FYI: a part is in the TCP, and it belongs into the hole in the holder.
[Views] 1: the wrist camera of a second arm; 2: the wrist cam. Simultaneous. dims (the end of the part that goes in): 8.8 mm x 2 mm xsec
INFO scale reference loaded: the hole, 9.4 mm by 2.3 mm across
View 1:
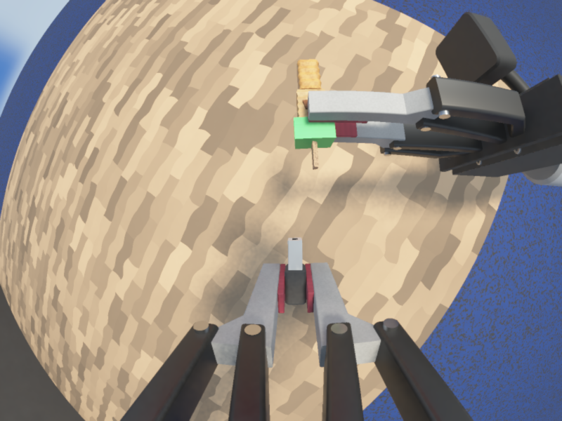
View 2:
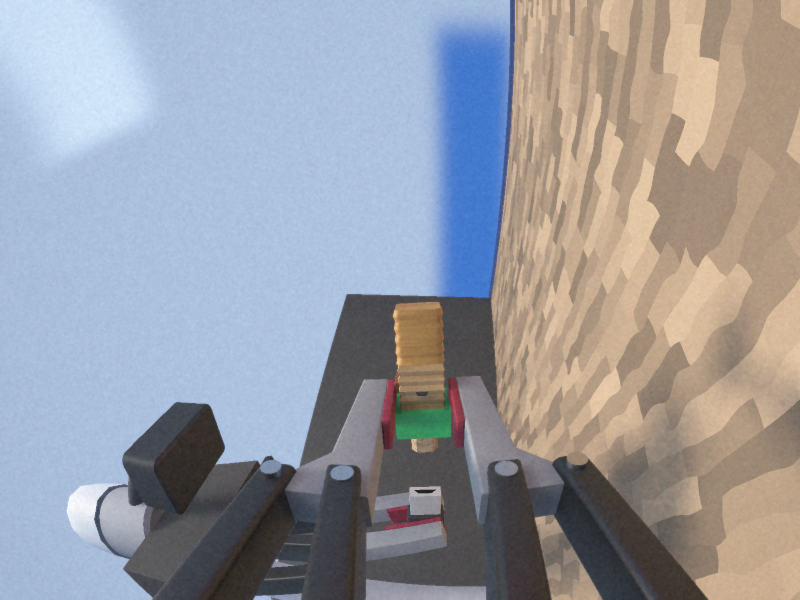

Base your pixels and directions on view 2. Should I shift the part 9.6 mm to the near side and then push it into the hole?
Not yet. That move goes the wrong way. Move the part 9.6 mm to the far side. Then slide it straight in.

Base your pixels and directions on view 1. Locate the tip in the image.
[315, 168]

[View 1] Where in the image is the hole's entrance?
[294, 239]

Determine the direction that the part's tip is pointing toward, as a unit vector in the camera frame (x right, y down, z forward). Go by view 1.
[0.05, 1.00, -0.01]

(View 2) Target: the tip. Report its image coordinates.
[424, 450]

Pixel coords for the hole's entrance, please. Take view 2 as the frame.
[425, 491]

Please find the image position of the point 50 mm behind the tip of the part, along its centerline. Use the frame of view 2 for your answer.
[417, 309]

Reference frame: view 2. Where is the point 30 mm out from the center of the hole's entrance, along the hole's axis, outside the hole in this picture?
[424, 434]

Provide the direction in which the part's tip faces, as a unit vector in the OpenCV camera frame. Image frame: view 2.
[0.06, 0.98, 0.19]

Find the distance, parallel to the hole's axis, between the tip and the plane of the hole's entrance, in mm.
29.9 mm

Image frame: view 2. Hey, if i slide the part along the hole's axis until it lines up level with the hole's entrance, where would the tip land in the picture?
[425, 507]

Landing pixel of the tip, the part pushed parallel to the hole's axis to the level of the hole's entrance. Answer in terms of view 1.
[317, 238]
